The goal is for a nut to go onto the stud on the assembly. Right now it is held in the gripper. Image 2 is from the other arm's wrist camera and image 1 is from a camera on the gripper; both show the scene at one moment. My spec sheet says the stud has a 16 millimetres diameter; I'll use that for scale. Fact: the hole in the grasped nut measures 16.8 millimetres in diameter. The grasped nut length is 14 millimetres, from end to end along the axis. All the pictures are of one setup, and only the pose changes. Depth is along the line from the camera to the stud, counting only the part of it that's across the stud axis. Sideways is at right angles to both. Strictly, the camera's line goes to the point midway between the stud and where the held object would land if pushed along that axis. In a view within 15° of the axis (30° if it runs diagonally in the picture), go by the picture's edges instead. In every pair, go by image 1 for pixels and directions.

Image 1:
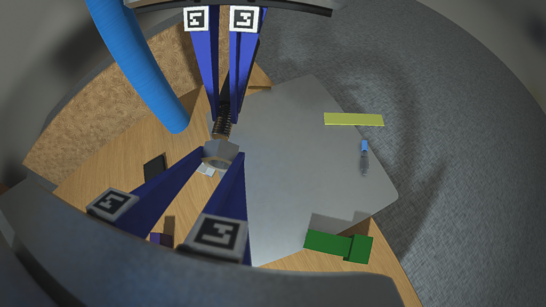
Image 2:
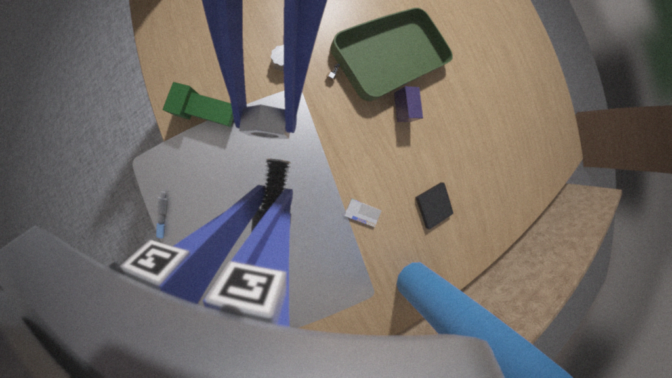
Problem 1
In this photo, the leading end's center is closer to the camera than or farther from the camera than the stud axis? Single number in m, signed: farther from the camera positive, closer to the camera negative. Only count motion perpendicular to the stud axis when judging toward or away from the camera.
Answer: -0.011
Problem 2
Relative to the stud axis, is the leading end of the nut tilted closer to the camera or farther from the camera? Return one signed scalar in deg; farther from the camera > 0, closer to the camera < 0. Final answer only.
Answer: +3
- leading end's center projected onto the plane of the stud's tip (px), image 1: (227, 133)

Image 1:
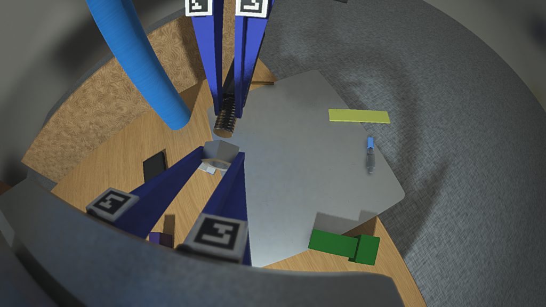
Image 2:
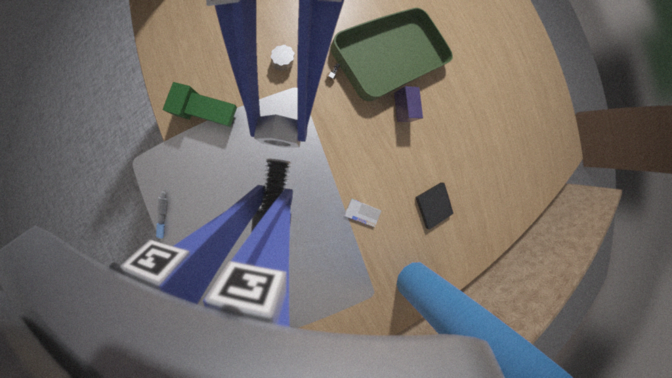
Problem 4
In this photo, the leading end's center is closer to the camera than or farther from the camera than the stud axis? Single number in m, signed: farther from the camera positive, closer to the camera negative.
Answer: +0.002
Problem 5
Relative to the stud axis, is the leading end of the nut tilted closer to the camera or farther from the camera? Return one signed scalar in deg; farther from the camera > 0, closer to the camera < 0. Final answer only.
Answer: -1
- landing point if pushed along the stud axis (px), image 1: (226, 135)

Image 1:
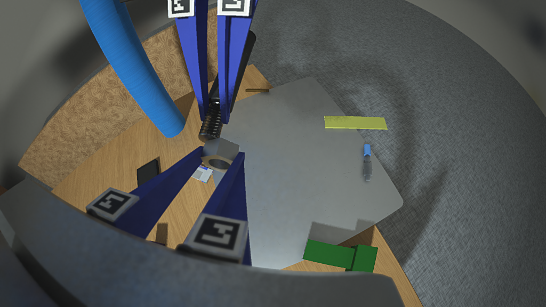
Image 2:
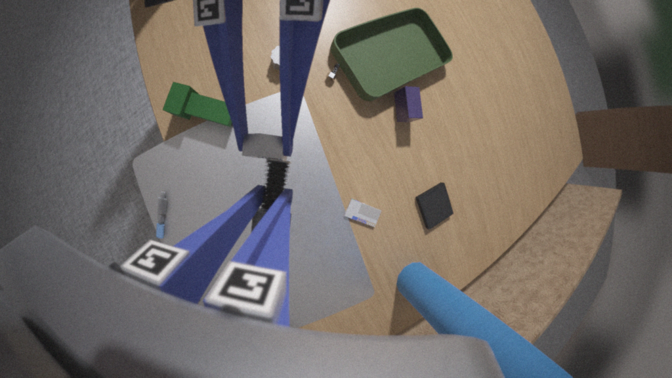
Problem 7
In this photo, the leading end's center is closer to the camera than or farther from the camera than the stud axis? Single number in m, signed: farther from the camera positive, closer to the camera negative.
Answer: +0.004
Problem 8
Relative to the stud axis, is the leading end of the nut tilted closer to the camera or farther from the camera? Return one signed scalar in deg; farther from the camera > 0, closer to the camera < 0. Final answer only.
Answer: +4
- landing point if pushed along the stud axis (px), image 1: (224, 146)

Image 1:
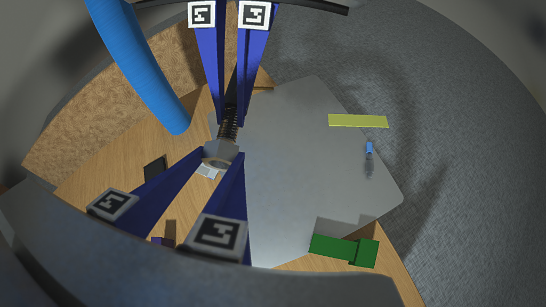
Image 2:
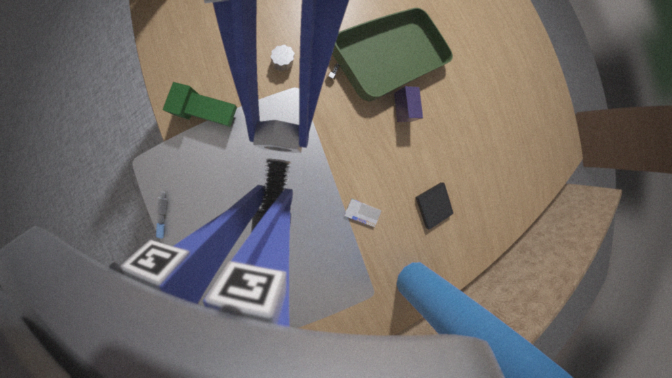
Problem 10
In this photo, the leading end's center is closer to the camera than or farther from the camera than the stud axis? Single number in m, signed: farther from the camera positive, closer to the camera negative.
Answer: -0.003
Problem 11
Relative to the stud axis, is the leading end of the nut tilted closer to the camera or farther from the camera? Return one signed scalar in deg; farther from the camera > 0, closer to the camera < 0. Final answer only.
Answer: +1
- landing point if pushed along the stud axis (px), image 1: (225, 140)

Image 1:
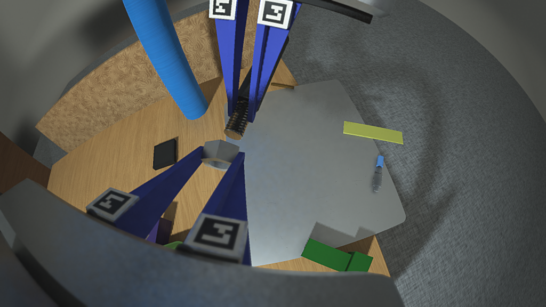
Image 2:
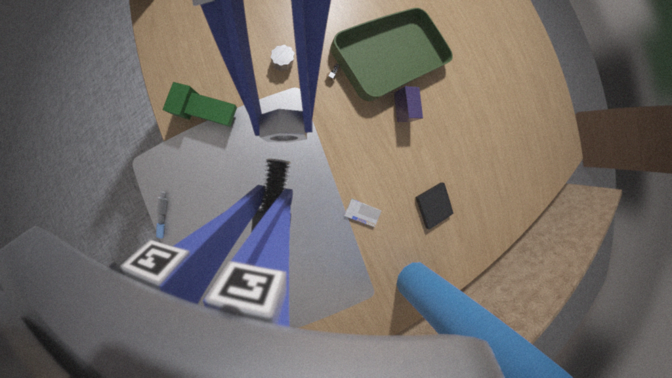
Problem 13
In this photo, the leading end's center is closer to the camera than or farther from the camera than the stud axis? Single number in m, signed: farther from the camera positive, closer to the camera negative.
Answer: -0.002
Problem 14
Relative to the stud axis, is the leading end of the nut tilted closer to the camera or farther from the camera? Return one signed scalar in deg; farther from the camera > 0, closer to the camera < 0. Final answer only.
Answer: +4
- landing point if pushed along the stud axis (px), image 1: (230, 133)

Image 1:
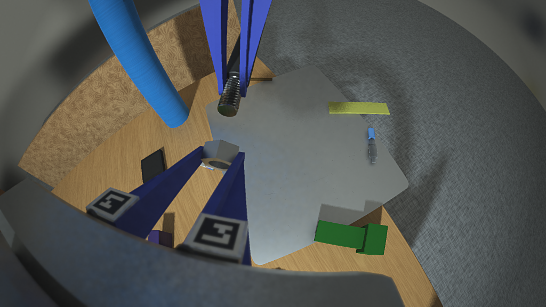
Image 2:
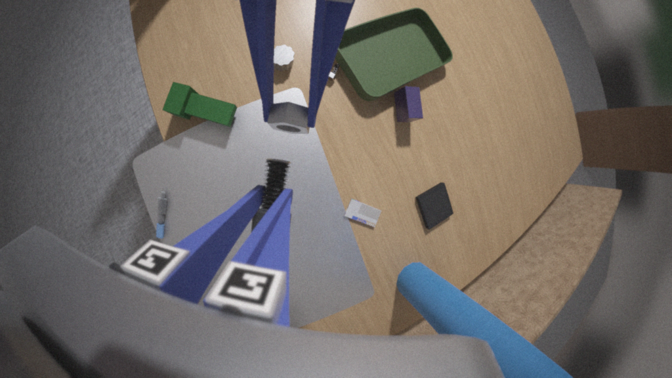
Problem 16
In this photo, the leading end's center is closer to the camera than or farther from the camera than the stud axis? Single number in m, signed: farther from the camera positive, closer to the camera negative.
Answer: +0.014
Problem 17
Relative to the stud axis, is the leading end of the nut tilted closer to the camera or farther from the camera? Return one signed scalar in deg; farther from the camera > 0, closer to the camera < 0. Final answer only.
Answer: -1
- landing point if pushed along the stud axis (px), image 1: (229, 122)
